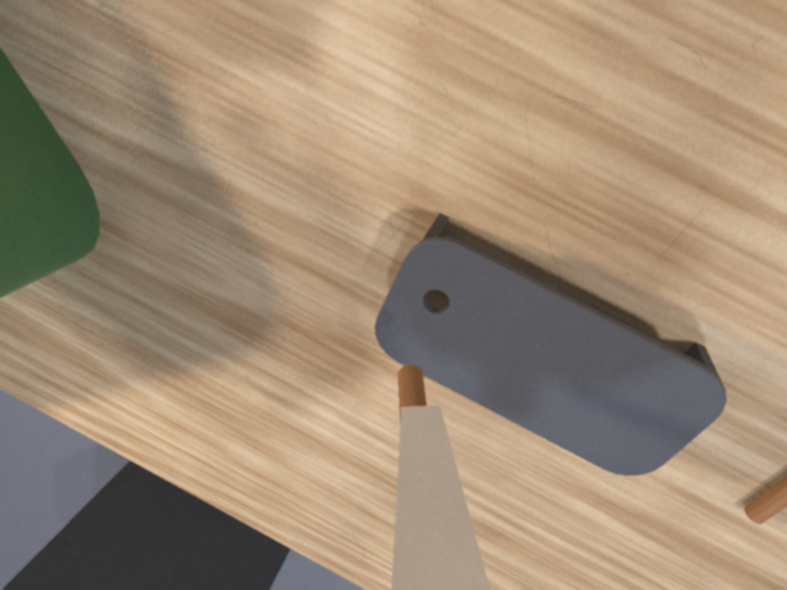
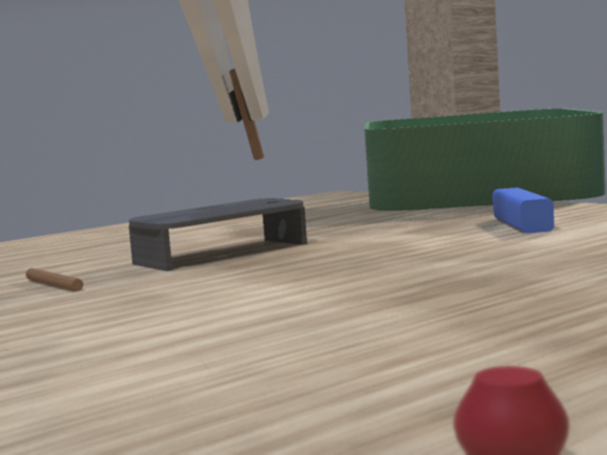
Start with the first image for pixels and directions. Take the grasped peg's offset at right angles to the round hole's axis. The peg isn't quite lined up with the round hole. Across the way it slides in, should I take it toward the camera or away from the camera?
toward

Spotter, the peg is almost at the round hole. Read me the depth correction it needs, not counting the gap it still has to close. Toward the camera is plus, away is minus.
+6.3 mm

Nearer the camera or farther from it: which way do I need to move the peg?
Nearer the camera.

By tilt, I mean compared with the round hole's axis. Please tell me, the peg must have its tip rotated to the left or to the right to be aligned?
To the right.
